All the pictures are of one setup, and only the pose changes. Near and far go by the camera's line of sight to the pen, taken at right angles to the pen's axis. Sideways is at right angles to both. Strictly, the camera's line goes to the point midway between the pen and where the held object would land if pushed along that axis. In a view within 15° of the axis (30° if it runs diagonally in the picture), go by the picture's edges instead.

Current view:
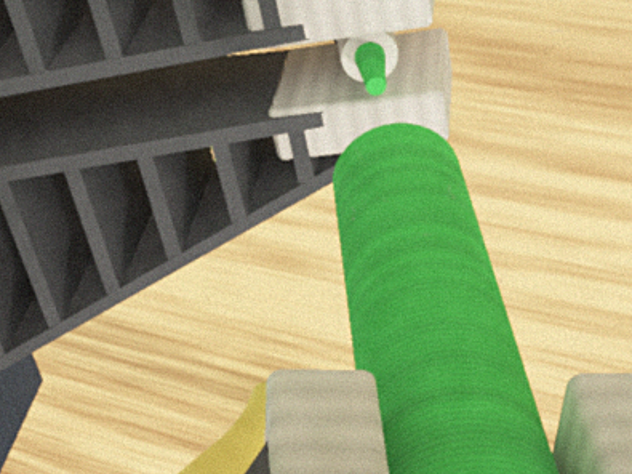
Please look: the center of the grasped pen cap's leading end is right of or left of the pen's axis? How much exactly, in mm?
0.0 mm

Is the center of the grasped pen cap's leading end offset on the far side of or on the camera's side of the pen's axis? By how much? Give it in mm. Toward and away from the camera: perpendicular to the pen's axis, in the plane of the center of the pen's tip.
0.0 mm

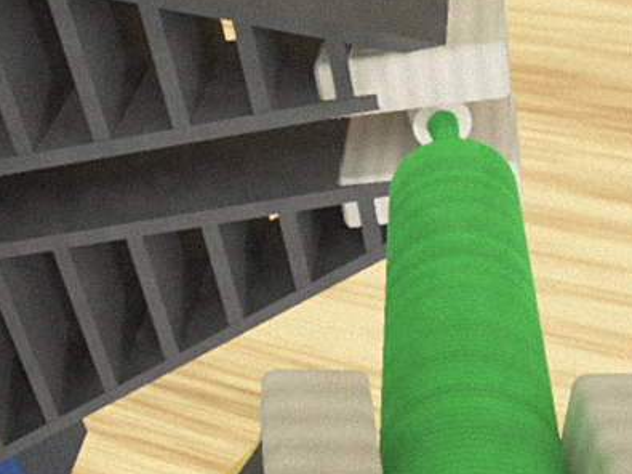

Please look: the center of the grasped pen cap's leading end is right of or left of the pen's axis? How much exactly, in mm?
left, 1.0 mm

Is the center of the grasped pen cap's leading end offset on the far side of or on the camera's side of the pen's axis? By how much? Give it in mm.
camera's side, 4.2 mm

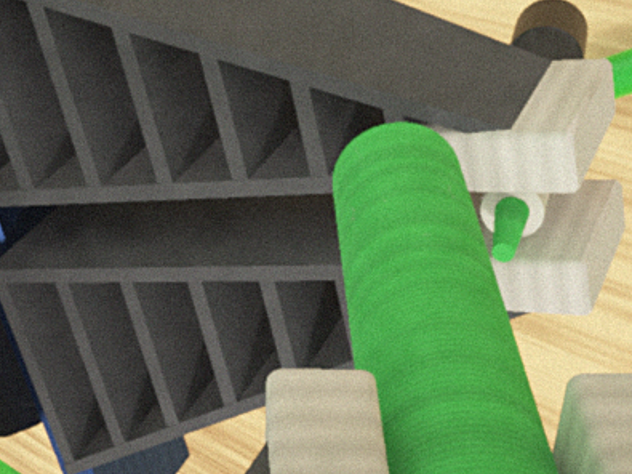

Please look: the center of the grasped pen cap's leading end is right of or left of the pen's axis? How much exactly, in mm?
left, 11.4 mm

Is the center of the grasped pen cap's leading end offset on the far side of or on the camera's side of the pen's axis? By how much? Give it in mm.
camera's side, 6.5 mm

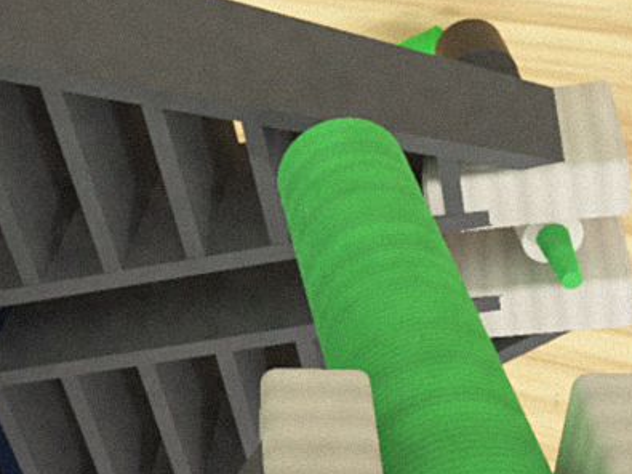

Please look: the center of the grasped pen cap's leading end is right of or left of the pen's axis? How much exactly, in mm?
left, 17.3 mm

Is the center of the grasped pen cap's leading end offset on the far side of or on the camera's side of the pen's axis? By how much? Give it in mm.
camera's side, 20.5 mm

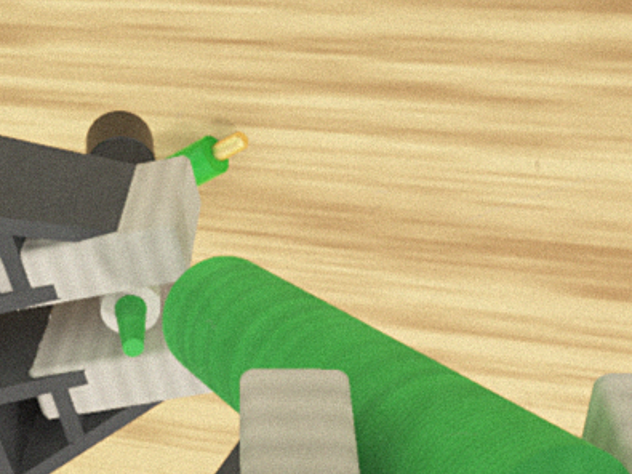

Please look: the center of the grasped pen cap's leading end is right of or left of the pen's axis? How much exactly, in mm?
right, 8.8 mm

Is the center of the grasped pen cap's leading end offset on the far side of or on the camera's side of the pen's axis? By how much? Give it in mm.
camera's side, 5.5 mm

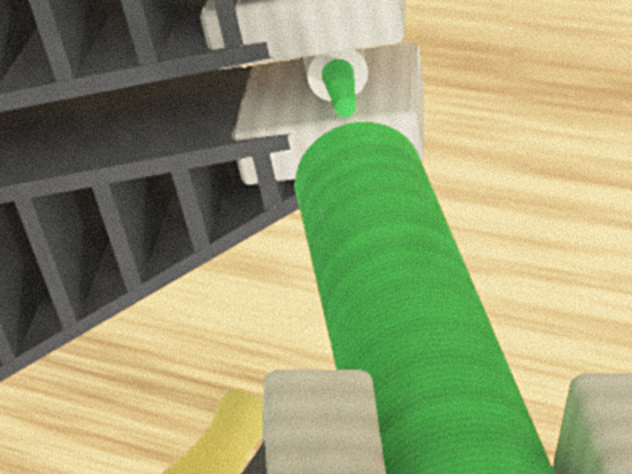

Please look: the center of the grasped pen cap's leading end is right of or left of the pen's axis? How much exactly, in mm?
left, 0.4 mm

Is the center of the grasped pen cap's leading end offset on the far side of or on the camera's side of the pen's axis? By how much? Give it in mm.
far side, 1.3 mm

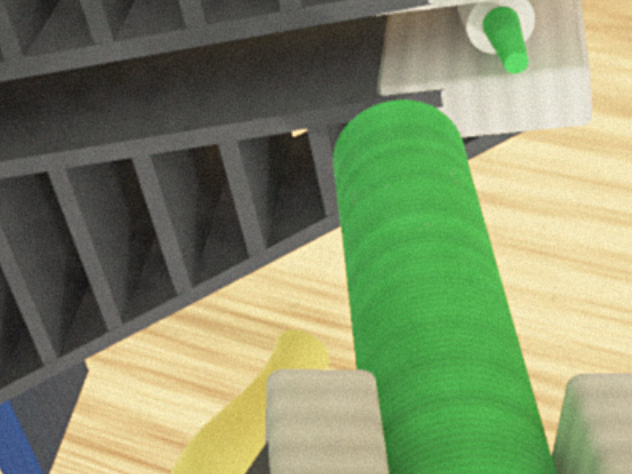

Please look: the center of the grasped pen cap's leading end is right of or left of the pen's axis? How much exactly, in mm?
left, 12.2 mm

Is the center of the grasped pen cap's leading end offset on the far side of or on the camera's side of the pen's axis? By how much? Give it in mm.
far side, 4.0 mm
